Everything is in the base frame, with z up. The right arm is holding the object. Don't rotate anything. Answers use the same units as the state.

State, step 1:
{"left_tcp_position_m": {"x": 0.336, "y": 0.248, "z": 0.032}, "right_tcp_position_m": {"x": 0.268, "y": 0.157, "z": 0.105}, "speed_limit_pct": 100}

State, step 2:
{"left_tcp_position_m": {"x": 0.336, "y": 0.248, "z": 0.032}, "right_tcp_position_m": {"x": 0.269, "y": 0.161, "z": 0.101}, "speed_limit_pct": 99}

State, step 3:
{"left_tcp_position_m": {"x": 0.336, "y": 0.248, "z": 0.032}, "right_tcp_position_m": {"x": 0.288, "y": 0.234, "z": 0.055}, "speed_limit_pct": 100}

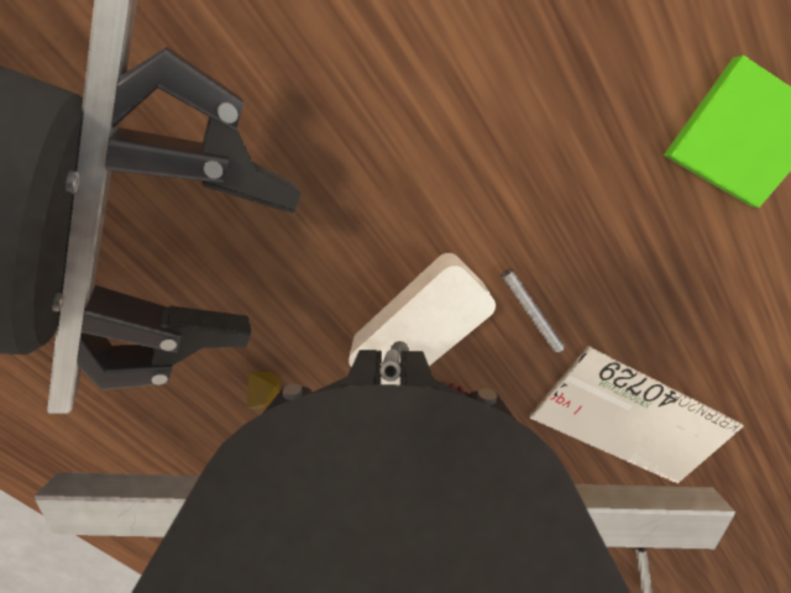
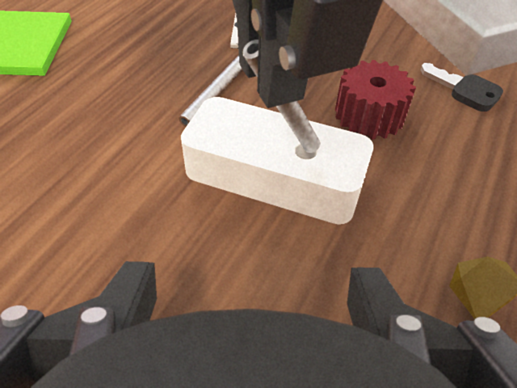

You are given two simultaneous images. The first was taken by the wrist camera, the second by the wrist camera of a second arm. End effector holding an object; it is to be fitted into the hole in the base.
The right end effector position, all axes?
{"x": 0.288, "y": 0.234, "z": 0.055}

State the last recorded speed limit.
100%
